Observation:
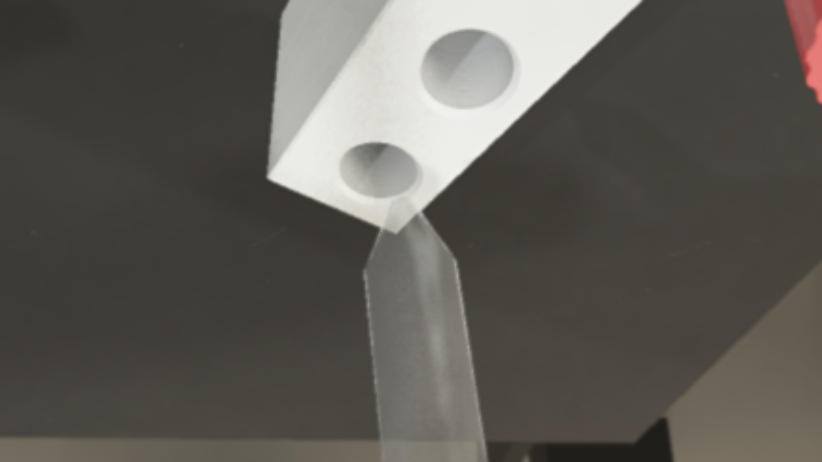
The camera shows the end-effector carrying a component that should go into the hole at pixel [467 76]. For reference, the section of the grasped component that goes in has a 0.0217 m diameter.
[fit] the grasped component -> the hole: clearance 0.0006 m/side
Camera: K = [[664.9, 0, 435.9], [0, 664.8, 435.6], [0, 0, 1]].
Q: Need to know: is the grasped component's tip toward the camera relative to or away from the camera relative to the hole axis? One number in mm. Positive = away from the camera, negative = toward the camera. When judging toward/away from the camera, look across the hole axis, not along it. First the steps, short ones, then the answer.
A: Tip at [402, 204], hole at [467, 76]
Gap along the axis ≈ 28.3 mm
Pushed straight in, it lands at [402, 115]
Its miss has a component of 36.8 px away from the camera
Scale that way ≈ 3.27 px/mm
Offset = 36.8 / 3.27 = 11.3 mm
=> +11.3
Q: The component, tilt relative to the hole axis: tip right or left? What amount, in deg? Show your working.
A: Tip at [402, 204]
50 mm back along its center line: [425, 388]
If it were straight, that would be at [401, 390]
The difference has a component of 23.8 px right
At about 4.57 px/mm, that's 23.8 / 4.57 = 5.2 mm
Its tail end leans asin(5.2 / 50) = 6° that way, so its tip points left
=> 6° left
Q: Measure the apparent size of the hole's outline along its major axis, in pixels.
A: 94
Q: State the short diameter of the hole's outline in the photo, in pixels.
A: 79
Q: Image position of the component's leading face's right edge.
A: [413, 203]
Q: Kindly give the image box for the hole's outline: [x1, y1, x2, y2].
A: [420, 34, 514, 114]
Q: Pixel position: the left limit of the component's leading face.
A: [391, 205]
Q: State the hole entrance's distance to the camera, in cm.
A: 18.5 cm
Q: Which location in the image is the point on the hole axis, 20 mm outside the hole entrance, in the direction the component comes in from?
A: [470, 141]
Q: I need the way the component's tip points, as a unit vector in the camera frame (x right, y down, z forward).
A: [-0.12, -0.93, 0.35]
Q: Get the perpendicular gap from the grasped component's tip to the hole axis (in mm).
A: 20.0
